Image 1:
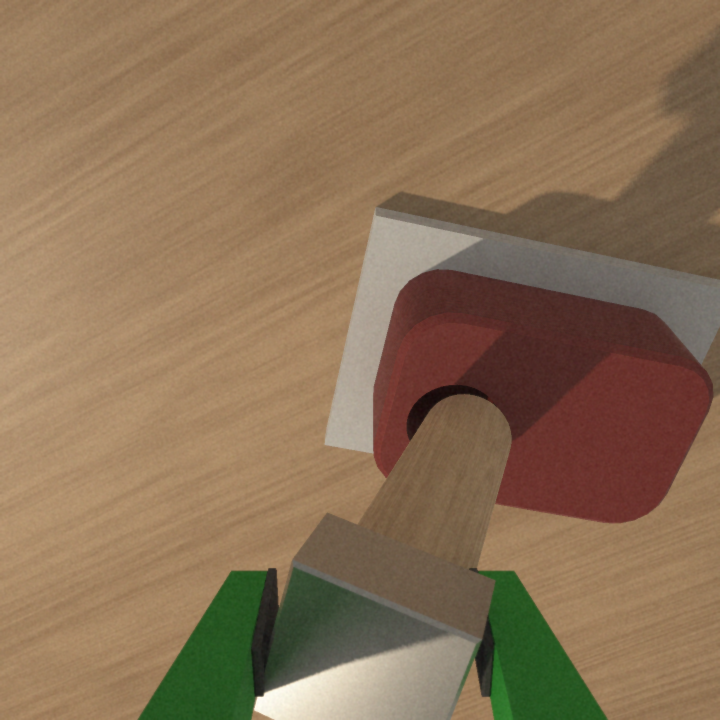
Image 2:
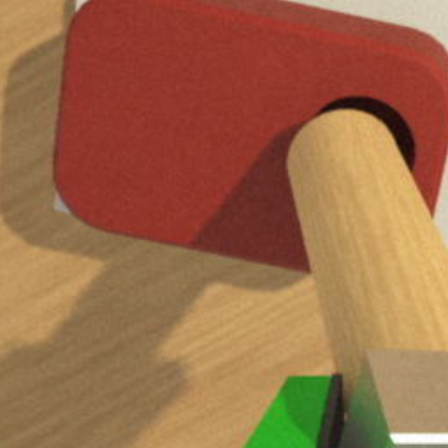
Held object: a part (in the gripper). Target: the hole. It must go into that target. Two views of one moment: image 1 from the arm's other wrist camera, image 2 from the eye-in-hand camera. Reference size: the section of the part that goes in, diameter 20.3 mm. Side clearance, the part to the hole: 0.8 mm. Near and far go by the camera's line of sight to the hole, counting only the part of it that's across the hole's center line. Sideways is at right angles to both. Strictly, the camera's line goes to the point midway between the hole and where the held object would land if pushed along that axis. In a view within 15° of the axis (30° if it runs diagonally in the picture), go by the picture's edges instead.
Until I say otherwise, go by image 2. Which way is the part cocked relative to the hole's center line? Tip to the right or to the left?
Left
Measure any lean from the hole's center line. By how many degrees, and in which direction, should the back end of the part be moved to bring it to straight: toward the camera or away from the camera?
4°, toward the camera
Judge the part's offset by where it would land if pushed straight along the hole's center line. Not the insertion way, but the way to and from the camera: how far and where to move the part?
1.2 mm closer to the camera
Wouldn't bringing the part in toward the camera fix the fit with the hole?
Yes
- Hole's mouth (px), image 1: x=453, y=425
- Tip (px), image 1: x=466, y=436
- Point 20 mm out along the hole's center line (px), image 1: x=462, y=477
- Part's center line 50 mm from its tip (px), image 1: x=417, y=545
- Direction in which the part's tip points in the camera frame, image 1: [0.28, -0.26, 0.92]
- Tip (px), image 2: x=342, y=159
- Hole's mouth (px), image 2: x=358, y=151
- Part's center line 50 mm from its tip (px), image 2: x=402, y=328
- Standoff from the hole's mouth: 5.0 mm
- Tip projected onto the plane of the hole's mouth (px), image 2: x=345, y=152
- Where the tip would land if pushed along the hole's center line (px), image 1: x=463, y=425
